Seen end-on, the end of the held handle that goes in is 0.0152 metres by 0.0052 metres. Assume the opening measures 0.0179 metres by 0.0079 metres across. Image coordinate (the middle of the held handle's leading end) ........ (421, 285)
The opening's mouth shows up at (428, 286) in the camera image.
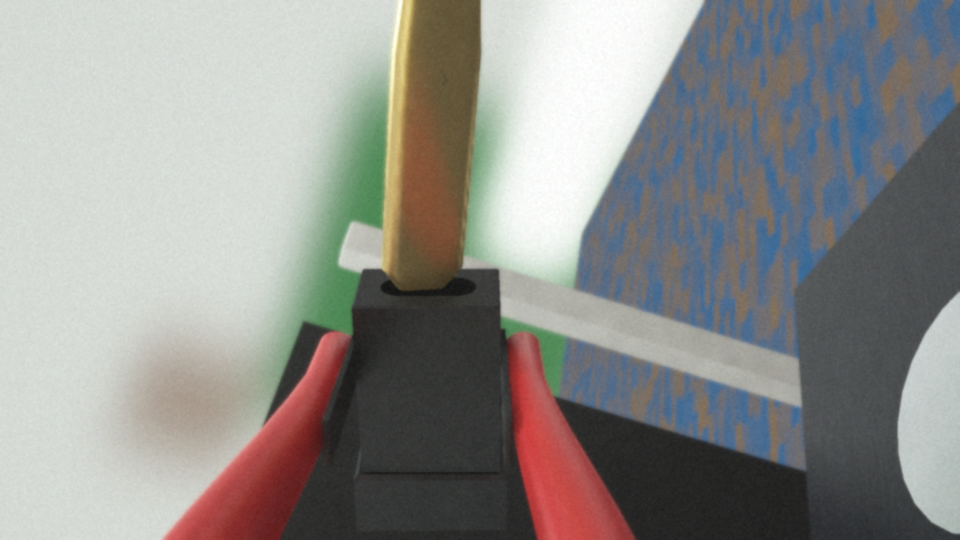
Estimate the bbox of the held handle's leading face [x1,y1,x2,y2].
[397, 281, 445, 290]
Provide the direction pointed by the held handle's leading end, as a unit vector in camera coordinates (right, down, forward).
[-0.09, 0.90, 0.42]
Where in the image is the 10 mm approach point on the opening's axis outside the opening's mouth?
(427, 236)
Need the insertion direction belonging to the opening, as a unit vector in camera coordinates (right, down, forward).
[0.00, 0.91, 0.42]
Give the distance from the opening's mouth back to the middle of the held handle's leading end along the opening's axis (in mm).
1
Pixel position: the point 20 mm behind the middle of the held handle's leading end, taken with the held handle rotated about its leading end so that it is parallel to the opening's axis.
(418, 182)
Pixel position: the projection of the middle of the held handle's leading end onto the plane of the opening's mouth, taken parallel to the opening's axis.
(421, 289)
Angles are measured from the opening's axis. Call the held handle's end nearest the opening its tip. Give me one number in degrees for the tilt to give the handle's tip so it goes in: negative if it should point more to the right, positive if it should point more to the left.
-5°
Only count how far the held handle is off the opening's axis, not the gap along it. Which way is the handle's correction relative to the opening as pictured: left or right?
Right
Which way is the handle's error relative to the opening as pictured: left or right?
Left
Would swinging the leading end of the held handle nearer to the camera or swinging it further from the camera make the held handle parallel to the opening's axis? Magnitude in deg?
1° nearer
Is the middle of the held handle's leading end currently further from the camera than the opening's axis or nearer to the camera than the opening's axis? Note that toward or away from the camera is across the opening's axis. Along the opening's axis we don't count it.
nearer
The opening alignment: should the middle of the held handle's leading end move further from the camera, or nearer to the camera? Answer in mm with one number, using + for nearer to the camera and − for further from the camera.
-1
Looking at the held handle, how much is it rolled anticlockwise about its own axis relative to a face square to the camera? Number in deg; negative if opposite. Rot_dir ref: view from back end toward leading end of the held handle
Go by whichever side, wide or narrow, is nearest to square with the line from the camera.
17
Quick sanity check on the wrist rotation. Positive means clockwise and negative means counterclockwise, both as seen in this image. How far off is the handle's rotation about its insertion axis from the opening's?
-18°
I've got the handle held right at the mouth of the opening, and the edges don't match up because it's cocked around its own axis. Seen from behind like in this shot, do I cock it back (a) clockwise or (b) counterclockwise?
a
